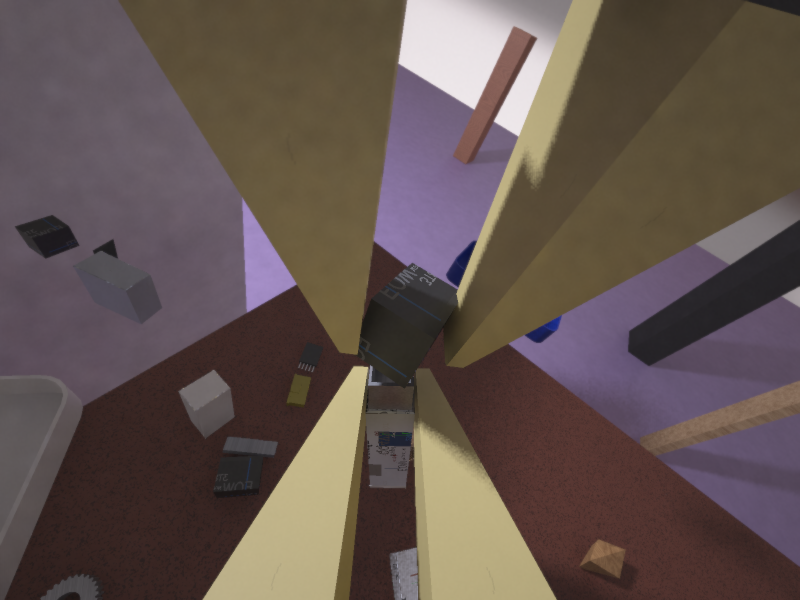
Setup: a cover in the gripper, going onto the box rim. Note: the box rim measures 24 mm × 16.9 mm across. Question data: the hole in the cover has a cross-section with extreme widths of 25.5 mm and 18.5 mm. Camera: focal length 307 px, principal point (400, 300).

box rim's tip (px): (392, 360)
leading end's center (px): (396, 346)
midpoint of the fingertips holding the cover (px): (402, 341)
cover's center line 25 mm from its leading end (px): (420, 298)
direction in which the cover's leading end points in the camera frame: [-0.32, 0.72, 0.62]
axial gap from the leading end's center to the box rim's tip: 9.8 mm
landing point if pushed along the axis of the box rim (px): (396, 363)
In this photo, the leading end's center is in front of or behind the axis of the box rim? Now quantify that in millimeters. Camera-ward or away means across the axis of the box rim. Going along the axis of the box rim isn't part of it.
in front, 1.3 mm
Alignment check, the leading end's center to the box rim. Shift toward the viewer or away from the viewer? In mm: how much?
away, 1.3 mm
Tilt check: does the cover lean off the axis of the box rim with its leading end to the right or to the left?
left
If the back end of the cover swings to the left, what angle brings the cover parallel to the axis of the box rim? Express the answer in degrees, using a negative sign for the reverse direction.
16
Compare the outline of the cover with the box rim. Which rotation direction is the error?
Clockwise
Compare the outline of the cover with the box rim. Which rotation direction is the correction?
Counterclockwise
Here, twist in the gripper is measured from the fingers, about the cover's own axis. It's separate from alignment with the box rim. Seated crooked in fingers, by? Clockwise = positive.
+27°
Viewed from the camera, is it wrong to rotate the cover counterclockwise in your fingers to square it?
No
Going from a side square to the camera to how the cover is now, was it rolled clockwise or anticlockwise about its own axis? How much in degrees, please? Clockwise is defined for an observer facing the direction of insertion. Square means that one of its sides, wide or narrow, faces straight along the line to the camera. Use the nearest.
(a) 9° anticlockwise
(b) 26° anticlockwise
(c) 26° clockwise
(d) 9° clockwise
d
